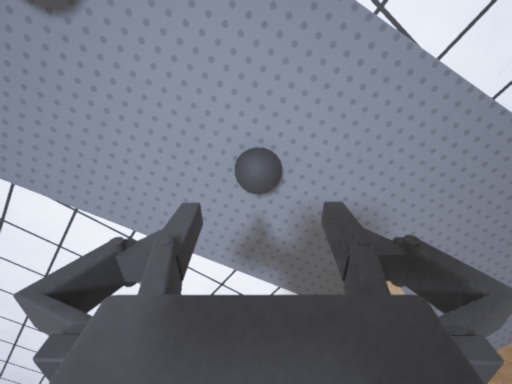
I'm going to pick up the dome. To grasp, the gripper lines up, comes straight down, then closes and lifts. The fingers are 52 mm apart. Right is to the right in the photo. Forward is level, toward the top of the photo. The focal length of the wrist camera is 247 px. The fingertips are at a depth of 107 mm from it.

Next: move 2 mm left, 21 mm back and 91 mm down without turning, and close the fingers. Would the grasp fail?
No.

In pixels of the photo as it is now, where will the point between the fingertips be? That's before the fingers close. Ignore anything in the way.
(258, 173)

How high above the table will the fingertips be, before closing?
5 mm

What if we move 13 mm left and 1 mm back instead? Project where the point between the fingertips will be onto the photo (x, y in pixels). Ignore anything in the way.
(232, 214)

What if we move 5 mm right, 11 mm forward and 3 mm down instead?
(274, 188)

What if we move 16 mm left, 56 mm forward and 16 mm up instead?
(205, 71)

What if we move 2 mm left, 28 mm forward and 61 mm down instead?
(258, 117)

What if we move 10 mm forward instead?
(262, 192)

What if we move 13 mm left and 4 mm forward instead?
(231, 205)

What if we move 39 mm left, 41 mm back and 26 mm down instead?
(195, 246)
